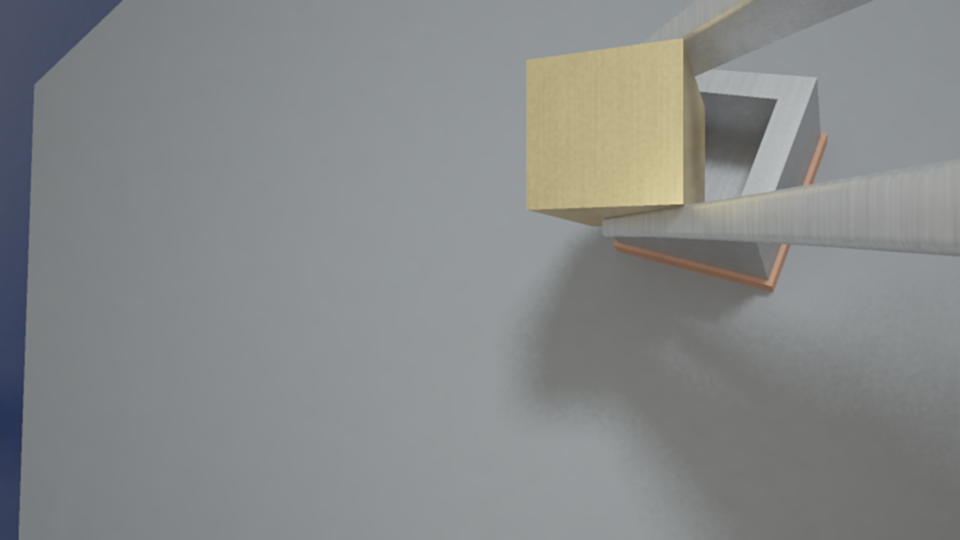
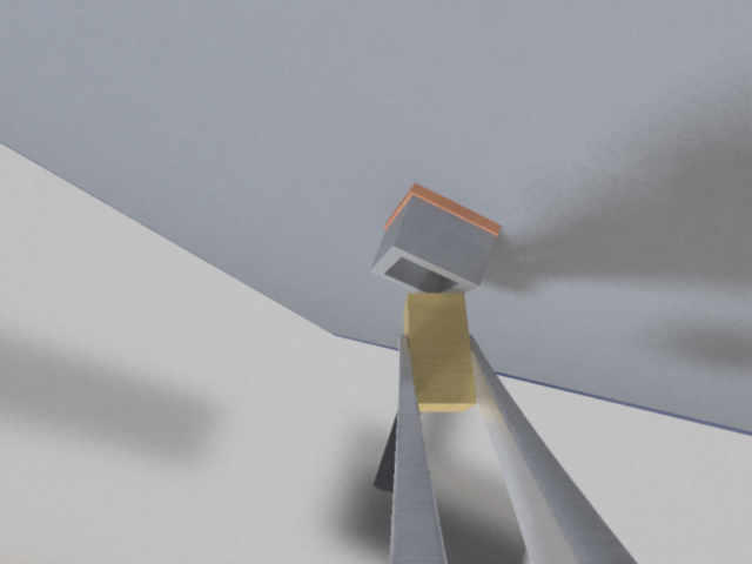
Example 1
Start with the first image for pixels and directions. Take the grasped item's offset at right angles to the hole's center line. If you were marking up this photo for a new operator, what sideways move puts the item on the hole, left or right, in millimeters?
Right, 11.7 mm

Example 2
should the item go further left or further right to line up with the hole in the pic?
further right

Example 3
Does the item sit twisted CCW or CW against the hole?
It sits twisted 17° CCW.

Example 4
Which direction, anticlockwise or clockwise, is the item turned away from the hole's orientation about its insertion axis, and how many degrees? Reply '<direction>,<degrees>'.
anticlockwise,17

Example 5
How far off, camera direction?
4.7 mm too close to the camera.

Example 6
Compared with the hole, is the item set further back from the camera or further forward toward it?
Further forward

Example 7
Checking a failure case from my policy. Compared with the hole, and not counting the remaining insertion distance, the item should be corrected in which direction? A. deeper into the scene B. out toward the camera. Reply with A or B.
A

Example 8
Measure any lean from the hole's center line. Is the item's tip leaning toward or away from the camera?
It's leaning away from the camera.

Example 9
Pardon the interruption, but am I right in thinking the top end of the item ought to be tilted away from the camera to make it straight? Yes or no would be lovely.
Yes
